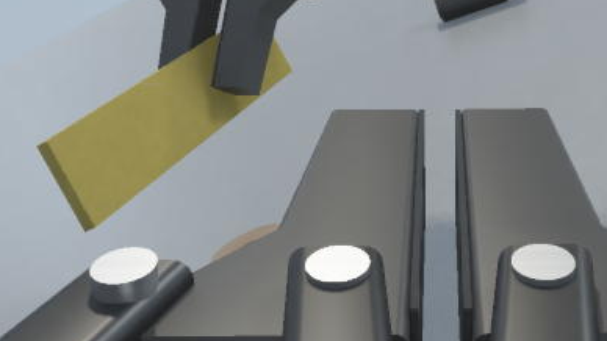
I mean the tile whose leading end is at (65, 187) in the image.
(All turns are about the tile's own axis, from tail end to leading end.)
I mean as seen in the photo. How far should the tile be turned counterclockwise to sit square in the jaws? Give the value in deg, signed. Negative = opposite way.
-24
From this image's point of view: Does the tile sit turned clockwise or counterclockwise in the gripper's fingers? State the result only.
counterclockwise
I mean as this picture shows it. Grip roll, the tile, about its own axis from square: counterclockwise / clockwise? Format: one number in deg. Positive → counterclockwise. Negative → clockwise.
24
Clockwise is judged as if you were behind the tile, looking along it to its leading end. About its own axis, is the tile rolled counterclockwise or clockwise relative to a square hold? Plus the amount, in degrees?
clockwise, 24 degrees
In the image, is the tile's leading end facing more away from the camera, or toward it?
toward
